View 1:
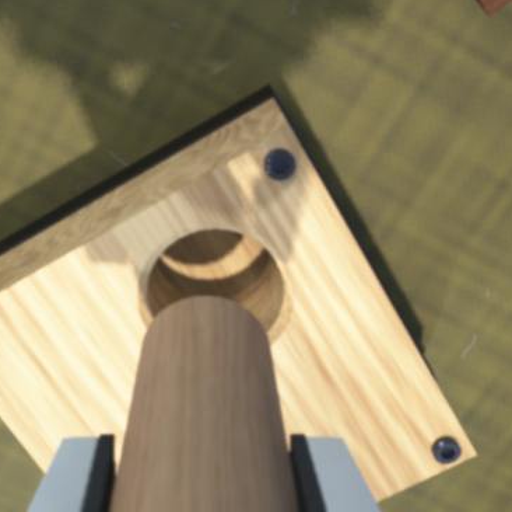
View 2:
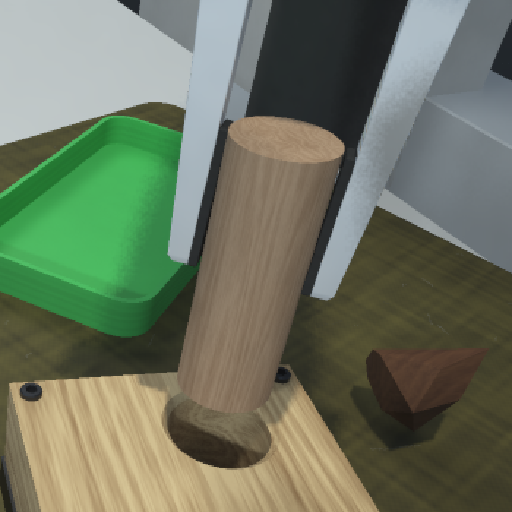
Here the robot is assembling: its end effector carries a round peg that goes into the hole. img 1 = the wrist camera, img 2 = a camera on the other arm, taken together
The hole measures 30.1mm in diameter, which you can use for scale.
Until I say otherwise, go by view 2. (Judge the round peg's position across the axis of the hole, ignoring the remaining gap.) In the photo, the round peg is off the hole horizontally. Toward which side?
The left side

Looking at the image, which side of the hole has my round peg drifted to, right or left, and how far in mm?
Left, 3 mm

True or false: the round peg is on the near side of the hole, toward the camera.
True

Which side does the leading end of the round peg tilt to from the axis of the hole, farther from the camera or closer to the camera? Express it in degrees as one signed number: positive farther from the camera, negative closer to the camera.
-2

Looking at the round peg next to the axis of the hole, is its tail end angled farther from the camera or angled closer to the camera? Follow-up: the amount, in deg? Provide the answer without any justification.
2° farther

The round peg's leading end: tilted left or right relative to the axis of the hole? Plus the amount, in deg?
1° right
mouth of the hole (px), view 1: [215, 297]
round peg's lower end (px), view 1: [205, 356]
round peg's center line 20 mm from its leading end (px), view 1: [205, 417]
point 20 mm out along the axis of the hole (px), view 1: [219, 346]
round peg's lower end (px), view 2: [223, 382]
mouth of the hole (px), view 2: [220, 426]
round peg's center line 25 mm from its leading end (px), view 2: [244, 303]
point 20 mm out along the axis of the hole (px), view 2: [236, 371]
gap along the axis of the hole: 18 mm
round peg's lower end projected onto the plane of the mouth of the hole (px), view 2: [209, 431]
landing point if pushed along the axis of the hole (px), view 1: [204, 312]
